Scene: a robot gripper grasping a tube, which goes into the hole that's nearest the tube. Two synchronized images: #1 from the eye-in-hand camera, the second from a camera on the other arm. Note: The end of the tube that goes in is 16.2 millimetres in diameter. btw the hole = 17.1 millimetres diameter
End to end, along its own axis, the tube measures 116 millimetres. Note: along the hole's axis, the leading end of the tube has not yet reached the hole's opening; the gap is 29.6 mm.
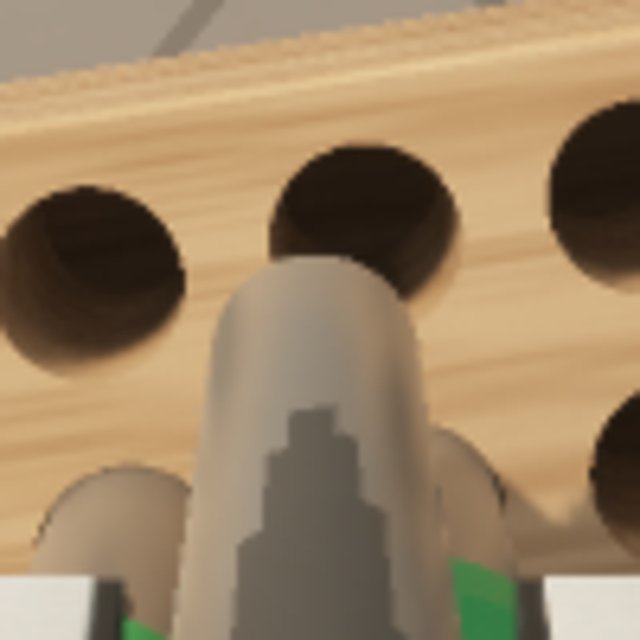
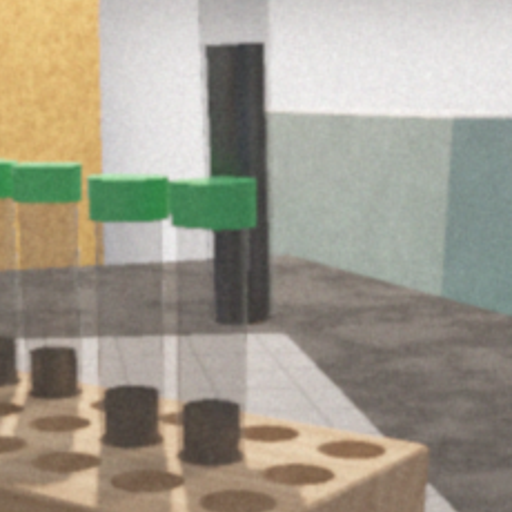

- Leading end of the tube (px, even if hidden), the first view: (314, 354)
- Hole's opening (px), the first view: (365, 240)
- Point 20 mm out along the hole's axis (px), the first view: (369, 273)
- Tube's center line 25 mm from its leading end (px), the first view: (315, 440)
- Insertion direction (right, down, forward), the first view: [0.00, 0.01, 1.00]
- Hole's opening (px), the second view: (267, 433)
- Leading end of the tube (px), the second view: (243, 318)
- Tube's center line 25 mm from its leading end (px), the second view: (239, 216)
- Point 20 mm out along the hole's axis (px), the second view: (268, 356)
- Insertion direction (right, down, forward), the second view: [0.01, 0.95, 0.32]
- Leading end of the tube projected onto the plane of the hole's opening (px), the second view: (241, 433)
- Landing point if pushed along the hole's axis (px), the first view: (314, 296)
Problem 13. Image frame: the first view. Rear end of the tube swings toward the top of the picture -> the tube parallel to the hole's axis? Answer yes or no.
Yes
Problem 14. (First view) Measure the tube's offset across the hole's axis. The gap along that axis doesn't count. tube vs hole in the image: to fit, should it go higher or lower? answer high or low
high
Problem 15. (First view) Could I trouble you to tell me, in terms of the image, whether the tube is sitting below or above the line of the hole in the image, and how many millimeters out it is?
Below, 4.9 mm
